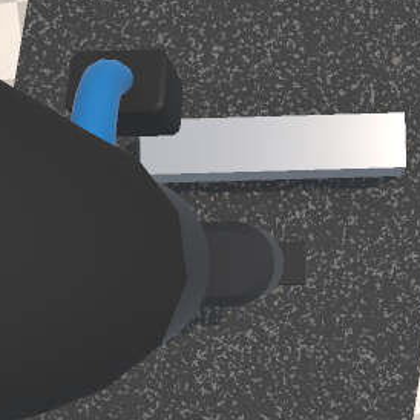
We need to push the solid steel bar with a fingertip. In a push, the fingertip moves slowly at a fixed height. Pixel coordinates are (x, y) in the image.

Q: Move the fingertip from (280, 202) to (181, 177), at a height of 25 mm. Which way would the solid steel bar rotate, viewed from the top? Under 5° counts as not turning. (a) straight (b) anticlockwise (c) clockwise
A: a
